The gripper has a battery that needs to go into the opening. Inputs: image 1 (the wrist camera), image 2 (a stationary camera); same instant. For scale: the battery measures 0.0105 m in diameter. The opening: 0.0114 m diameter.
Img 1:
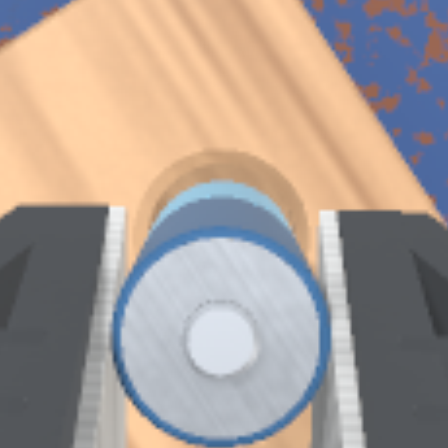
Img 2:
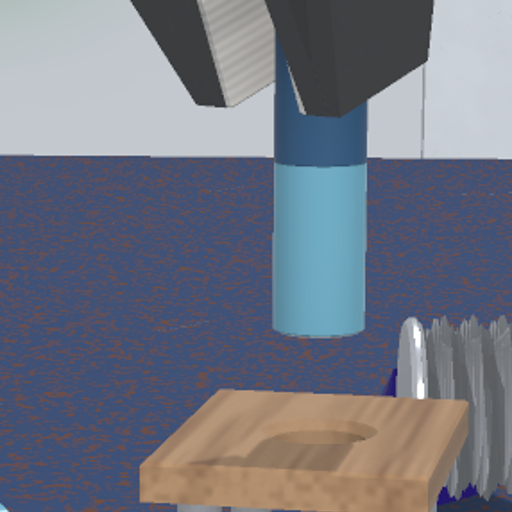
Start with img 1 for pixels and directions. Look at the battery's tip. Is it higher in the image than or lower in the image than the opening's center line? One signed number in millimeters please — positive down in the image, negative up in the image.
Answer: 0
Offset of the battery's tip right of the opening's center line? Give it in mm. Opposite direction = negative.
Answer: 0
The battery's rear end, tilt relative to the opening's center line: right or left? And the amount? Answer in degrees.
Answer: 0°
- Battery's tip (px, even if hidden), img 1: (221, 255)
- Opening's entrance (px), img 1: (221, 237)
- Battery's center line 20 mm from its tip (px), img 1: (221, 284)
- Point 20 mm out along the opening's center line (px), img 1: (221, 261)
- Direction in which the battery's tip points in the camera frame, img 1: [0.00, 0.04, 1.00]
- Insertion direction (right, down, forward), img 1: [0.00, 0.05, 1.00]
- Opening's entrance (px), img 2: (318, 431)
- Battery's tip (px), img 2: (318, 330)
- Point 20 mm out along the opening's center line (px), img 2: (321, 259)
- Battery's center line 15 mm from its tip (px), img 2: (320, 200)
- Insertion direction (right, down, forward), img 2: [0.00, 0.98, 0.22]
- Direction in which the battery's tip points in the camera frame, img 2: [0.00, 0.98, 0.22]
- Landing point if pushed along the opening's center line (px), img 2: (317, 431)
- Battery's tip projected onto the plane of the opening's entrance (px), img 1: (221, 241)
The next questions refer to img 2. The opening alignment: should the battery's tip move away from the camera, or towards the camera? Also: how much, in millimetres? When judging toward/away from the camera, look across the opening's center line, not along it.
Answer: 0 mm
